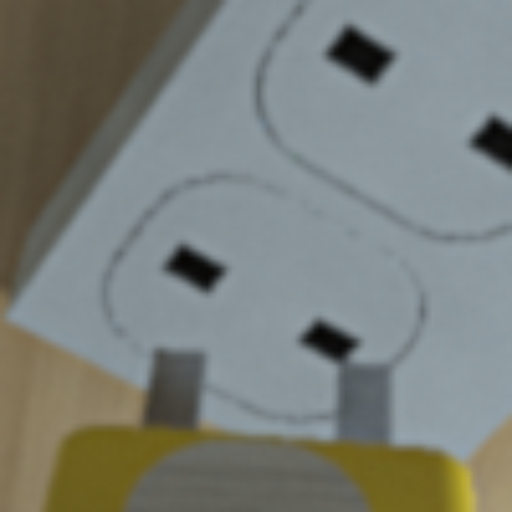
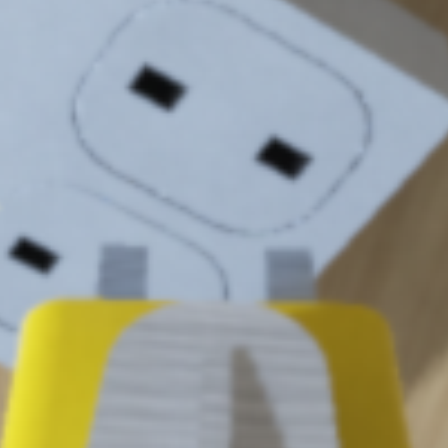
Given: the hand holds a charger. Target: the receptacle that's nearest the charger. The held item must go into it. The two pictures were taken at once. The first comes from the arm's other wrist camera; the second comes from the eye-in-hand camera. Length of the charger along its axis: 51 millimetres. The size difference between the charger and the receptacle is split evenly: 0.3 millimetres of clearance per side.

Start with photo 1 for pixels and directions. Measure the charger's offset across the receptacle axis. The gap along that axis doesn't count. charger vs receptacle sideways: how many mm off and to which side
1 mm, right
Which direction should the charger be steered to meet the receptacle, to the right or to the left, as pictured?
It should be steered to the left.
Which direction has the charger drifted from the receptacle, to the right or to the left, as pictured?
It has drifted to the right.
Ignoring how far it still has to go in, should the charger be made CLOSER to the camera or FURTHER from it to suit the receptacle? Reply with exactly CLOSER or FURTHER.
FURTHER
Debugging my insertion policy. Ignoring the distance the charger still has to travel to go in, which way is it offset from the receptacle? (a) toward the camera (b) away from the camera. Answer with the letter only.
a
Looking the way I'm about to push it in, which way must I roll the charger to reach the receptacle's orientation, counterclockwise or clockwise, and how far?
Clockwise, 31°.
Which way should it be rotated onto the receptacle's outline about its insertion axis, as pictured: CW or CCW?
CW
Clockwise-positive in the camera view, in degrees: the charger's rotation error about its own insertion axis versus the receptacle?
-31°
